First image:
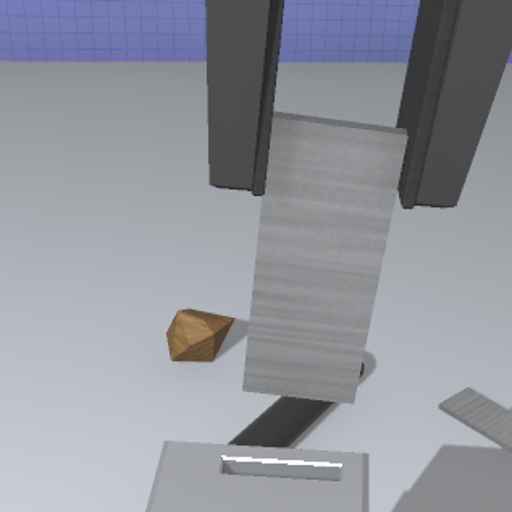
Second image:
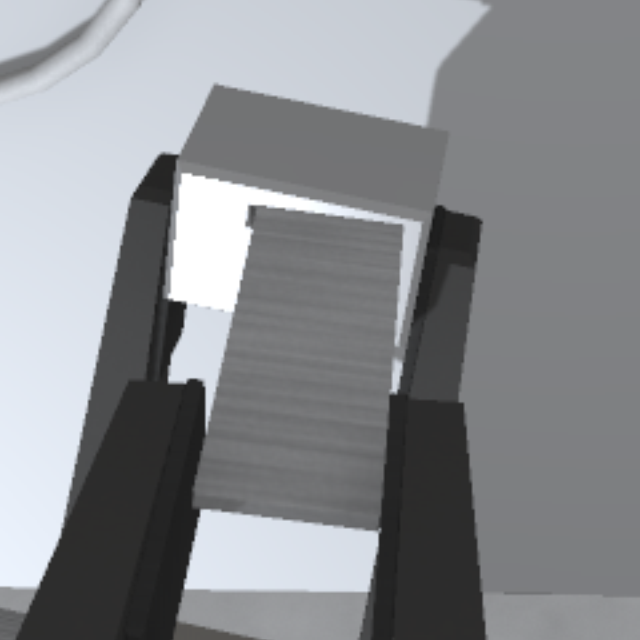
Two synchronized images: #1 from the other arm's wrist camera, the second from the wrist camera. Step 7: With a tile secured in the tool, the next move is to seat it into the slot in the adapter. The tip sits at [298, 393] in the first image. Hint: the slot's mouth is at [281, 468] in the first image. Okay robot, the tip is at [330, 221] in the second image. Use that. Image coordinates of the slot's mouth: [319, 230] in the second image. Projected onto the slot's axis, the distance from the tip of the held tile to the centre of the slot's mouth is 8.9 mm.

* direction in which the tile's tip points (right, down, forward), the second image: [0.04, -0.49, 0.87]

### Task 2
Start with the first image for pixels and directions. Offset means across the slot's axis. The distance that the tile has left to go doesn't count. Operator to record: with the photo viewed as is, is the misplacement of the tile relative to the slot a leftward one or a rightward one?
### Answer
Rightward

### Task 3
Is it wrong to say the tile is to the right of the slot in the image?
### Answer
No
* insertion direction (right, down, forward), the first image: [-0.04, 0.80, 0.60]

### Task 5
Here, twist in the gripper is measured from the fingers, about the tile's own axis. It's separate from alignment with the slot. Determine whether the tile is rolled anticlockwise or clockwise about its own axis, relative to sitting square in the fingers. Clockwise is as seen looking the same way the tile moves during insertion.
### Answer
clockwise
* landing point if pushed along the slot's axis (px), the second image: [342, 182]
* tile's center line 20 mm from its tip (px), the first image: [313, 295]

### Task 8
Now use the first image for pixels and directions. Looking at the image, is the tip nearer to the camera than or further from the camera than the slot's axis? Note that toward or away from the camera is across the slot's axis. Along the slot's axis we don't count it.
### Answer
further

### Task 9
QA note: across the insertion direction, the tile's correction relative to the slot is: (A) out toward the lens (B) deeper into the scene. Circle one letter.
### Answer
A
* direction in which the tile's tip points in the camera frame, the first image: [-0.13, 0.79, 0.59]
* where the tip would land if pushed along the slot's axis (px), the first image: [297, 433]
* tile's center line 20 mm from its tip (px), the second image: [314, 324]
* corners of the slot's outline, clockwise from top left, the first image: [224, 458], [340, 465], [340, 479], [221, 472]
